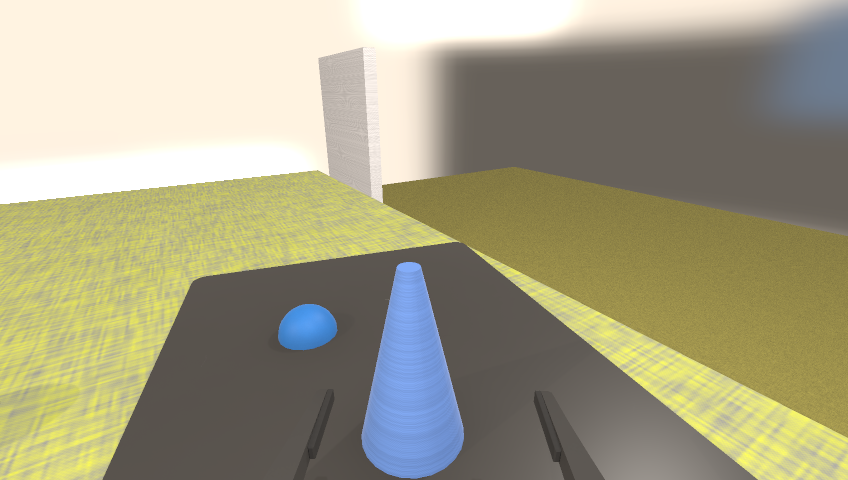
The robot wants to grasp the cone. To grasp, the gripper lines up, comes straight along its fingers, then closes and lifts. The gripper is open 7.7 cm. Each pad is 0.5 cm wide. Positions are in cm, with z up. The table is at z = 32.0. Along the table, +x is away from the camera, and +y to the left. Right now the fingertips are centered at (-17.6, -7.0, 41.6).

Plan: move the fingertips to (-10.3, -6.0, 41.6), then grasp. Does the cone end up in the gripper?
Yes.

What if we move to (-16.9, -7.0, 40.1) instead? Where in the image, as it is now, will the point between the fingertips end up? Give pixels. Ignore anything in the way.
(433, 412)

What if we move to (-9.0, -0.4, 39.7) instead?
(321, 318)

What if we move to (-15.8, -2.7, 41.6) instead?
(331, 365)

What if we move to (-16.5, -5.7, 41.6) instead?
(399, 375)
